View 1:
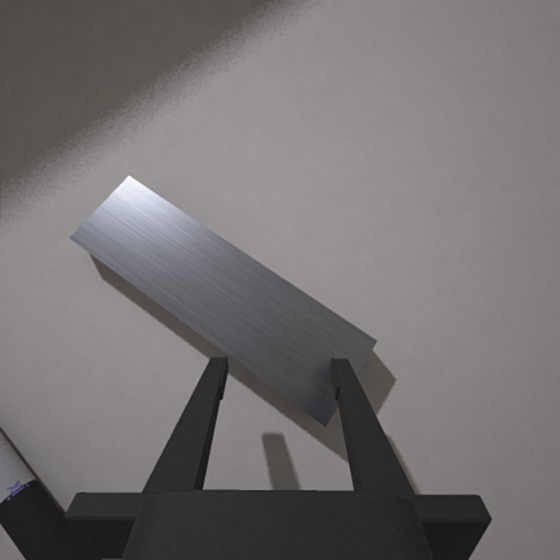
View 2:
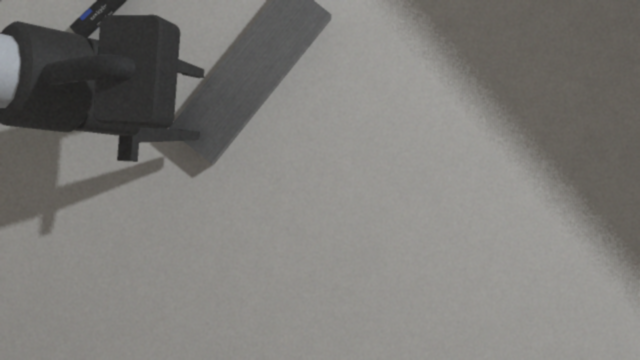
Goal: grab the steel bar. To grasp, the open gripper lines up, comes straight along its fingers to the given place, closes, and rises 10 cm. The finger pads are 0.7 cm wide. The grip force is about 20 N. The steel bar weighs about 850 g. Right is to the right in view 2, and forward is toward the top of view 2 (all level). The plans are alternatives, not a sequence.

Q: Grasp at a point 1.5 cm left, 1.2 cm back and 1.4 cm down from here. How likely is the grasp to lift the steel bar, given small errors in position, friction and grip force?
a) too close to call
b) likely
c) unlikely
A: c

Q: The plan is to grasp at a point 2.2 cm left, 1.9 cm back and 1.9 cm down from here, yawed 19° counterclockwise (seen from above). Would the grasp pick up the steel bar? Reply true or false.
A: false
